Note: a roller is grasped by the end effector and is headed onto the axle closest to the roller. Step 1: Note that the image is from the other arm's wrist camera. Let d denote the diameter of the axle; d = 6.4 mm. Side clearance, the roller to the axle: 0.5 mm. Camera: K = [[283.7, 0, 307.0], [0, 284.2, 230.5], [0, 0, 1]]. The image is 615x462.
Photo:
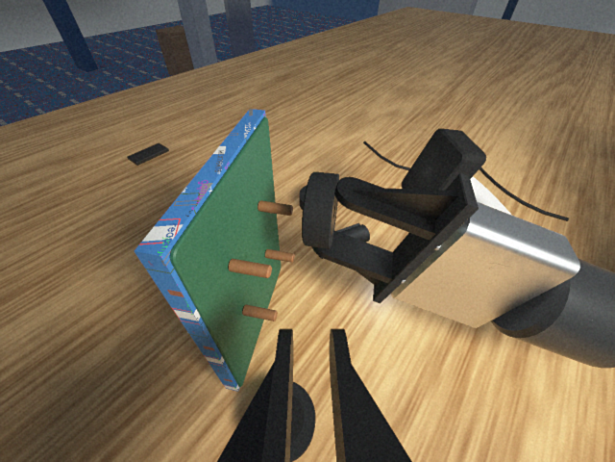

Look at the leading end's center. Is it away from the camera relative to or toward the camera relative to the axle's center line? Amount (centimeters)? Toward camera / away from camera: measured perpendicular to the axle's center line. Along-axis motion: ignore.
Can't tell exactly from this view: probably between 1.00 cm toward and 0.40 cm away. A closer look or another angle would help.
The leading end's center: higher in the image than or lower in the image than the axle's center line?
Higher
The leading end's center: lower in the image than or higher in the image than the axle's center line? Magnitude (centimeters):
Higher, 0.24 cm
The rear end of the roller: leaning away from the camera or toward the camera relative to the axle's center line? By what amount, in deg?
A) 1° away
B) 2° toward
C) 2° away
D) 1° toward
B
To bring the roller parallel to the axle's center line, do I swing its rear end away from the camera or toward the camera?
Away
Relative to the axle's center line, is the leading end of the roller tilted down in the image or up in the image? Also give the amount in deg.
Down, 2°
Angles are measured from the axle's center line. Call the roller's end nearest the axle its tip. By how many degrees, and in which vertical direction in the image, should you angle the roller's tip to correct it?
2° up
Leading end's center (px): [309, 208]
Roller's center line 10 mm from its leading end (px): [326, 211]
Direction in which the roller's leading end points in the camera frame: [-0.98, -0.13, 0.16]
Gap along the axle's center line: 1.02 cm
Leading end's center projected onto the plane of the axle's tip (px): [291, 206]
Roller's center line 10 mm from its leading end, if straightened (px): [326, 211]
